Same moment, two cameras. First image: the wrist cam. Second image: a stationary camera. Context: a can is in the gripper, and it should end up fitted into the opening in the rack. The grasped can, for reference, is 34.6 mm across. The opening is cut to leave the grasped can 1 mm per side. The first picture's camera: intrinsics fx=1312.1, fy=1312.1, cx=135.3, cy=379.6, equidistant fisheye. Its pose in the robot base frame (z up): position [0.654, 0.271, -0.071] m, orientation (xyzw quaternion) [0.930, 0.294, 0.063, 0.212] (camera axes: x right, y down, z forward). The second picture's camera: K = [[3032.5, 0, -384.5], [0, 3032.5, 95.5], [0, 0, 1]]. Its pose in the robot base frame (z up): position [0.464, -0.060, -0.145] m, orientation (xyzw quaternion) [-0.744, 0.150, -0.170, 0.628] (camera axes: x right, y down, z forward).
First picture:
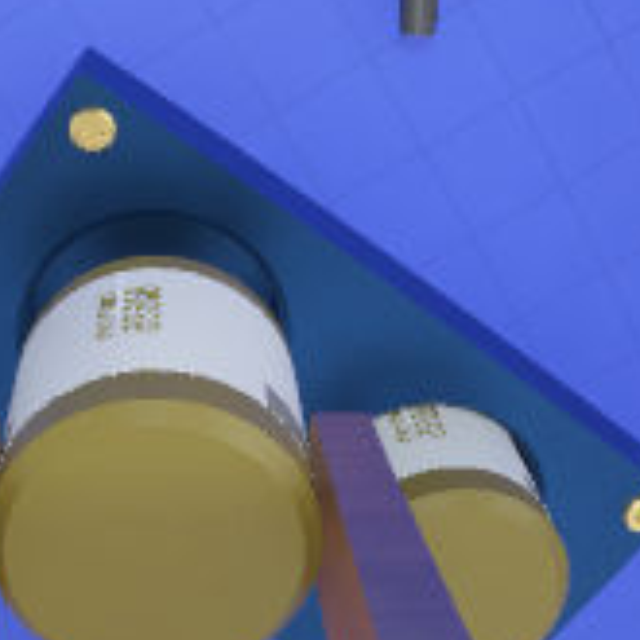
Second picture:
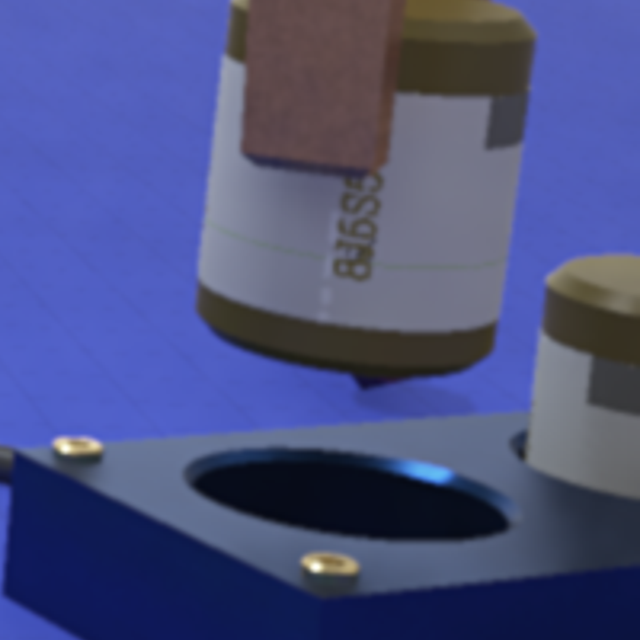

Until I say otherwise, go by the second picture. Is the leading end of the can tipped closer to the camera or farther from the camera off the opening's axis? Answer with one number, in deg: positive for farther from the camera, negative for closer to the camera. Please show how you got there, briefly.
If it were straight, the can would be seen about 78° from end-on
It's seen about 77° from end-on
Its tail end leans 78 - 77 = 1° closer to the camera, so its leading end points farther from the camera
=> +1
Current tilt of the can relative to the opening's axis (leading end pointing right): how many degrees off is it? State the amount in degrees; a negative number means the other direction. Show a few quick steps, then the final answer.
Leading end at (340, 342)
10 mm back along its center line: (351, 259)
If it were straight, that would be at (349, 259)
The difference has a component of 2.0 px right
At about 8.81 px/mm, that's 2.0 / 8.81 = 0.2 mm
Its tail end leans asin(0.2 / 10) = 1° that way, so its leading end points left
=> -1
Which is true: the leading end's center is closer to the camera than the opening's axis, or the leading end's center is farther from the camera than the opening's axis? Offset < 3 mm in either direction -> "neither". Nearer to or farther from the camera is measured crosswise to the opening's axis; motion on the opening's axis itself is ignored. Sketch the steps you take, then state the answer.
The second picture: leading end at (340, 342), opening at (350, 492)
The first picture: leading end at (155, 375), opening at (154, 341)
Let g be the gap along the axis, d the offset away from the second picture's camera, and s the offset to the right in the second picture
s ≈ -2.8 mm
In the second picture it looks 17.2 mm out along the axis: 0.97 g + 0.26 d = 17.2
In the first picture it looks 0.2 mm across the axis (right is positive): 0.97 d + 0.23 s = 0.2
Solving: g = 17.5 mm, d = 0.9 mm
=> neither
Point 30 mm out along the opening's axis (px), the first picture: (155, 441)
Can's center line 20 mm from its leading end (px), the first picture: (155, 454)
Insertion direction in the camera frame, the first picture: [0.01, -0.43, 0.90]
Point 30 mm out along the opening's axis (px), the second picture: (376, 243)
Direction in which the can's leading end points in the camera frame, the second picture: [-0.08, 0.98, 0.18]
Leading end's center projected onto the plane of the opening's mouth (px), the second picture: (326, 487)
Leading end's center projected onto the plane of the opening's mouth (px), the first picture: (154, 321)
